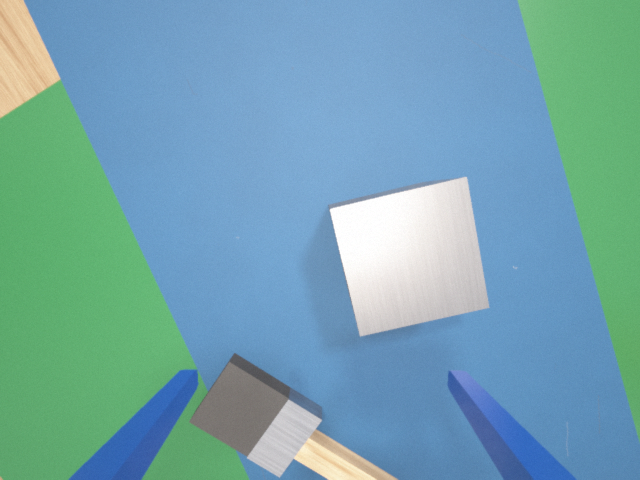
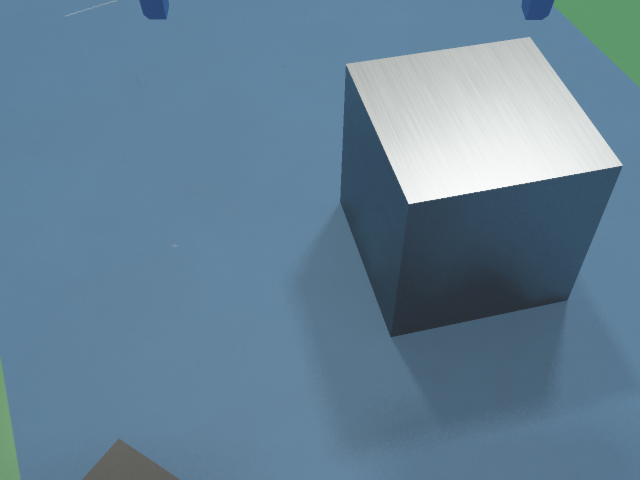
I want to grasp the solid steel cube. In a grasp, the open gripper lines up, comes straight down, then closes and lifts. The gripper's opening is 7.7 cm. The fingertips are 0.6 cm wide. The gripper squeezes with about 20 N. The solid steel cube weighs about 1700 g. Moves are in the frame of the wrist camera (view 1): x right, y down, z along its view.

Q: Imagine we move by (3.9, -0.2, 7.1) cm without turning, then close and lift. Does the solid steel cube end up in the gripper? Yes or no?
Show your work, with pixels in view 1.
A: Open fingertips: (321, 315) and (467, 315)
Their height above the table: 3.9 cm
Way in: clear.
The fingers overlap it by 2.1 cm from their tips.
They meet a corner or a slope.
That's too steep for friction to hold.
Answer: No
